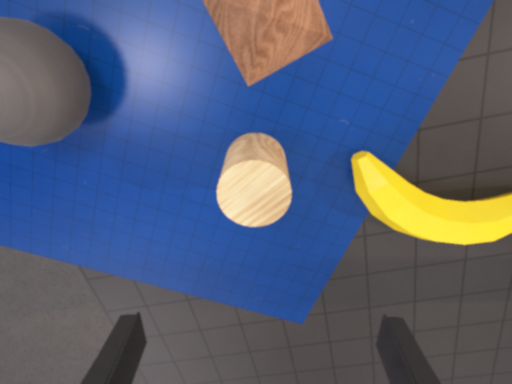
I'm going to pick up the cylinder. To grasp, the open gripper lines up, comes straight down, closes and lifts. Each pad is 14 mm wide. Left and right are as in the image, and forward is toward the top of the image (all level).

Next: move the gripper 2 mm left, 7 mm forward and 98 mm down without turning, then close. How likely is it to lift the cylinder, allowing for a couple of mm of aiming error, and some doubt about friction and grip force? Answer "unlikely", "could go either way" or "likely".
likely
